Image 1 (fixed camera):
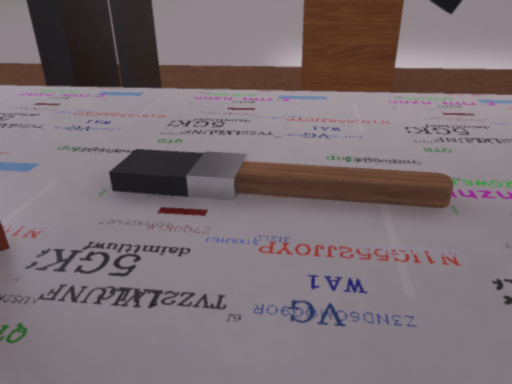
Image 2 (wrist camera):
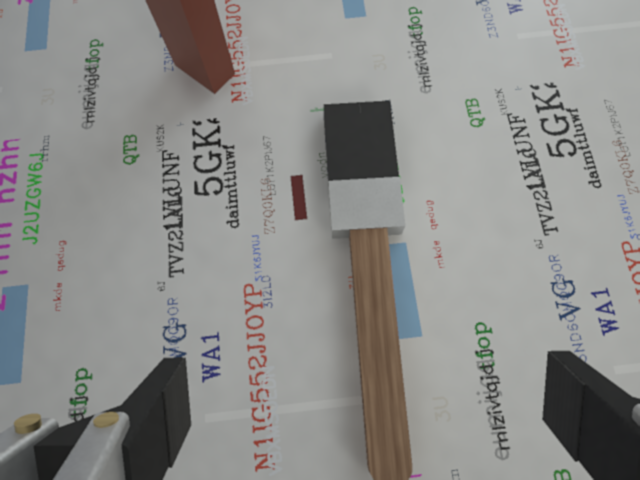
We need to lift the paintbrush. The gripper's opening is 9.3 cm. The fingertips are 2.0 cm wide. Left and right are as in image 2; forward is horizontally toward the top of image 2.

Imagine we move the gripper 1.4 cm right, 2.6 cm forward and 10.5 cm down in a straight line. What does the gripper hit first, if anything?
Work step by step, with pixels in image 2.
Path of the gripper's tip: (366, 388) to (377, 338)
Height above the table: 10.1 cm to -0.4 cm
After 10.0 cm, a finger hits the table at (488, 358).
Answer: The table
